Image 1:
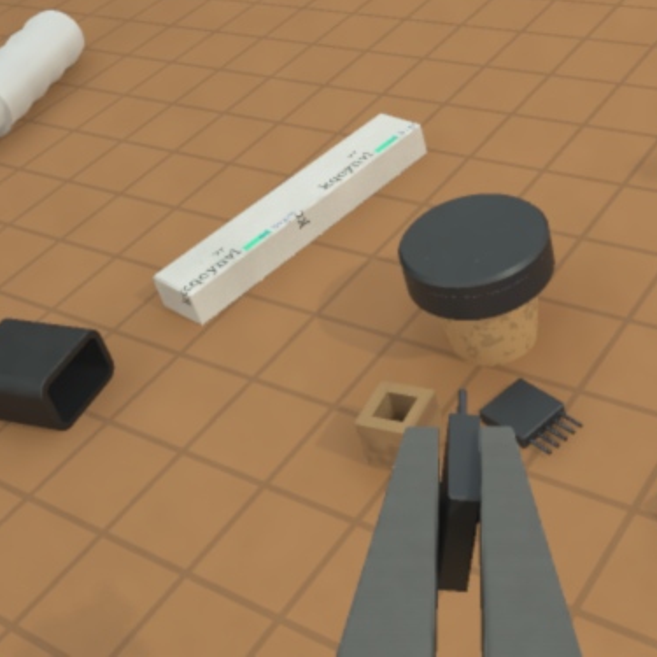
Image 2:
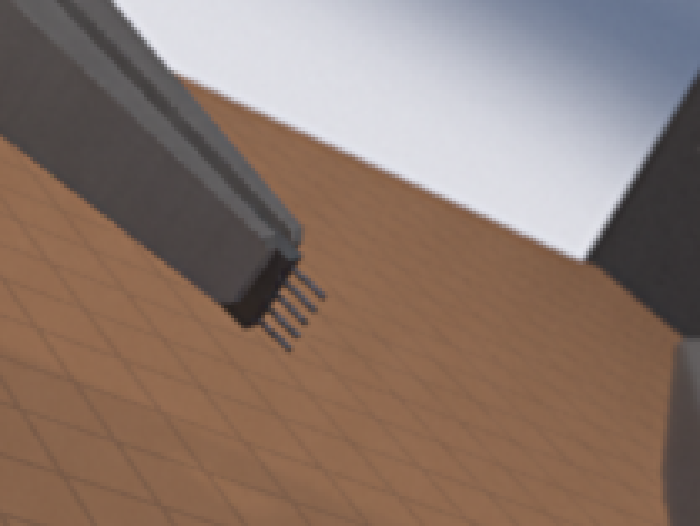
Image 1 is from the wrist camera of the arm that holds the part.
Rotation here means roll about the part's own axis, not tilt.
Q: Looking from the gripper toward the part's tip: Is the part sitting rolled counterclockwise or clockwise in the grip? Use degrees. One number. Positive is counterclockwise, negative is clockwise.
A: -6.3

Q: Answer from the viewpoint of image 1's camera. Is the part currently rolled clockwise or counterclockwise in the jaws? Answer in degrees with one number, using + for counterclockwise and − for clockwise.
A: -6.3

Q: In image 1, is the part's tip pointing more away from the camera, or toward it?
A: away

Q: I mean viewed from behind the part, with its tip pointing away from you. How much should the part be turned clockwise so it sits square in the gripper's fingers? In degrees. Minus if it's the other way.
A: -6.3

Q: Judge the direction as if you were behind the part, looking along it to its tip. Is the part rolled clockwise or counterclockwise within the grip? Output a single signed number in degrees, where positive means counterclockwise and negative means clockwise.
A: -6.3
